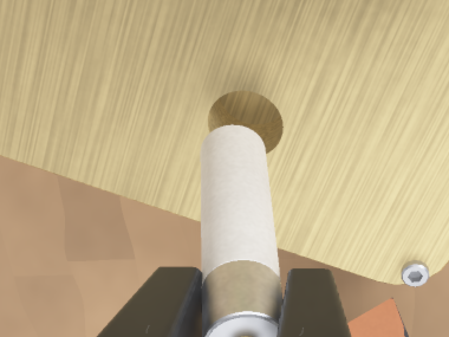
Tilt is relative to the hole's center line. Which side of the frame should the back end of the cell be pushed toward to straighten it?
Left

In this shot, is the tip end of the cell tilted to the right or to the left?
It's tilted to the left.

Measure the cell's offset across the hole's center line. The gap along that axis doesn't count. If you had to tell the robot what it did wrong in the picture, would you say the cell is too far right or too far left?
I'd say it's too far left.
